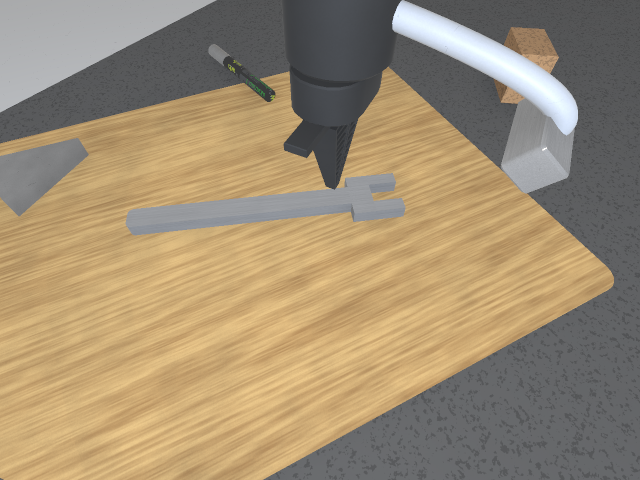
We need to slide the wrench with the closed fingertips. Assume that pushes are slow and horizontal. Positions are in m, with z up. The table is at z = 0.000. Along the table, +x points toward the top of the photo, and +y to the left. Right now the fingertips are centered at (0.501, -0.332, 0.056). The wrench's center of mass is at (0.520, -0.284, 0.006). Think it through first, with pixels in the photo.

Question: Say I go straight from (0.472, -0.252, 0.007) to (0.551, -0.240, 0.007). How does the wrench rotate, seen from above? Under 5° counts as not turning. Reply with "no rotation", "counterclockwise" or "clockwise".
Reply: Center of mass: (280, 206)
Path: (240, 247) to (238, 183)
Looking along the push, its line passes 0.039 m left of the center of mass.
Pushing on the left turns it clockwise.
Answer: clockwise
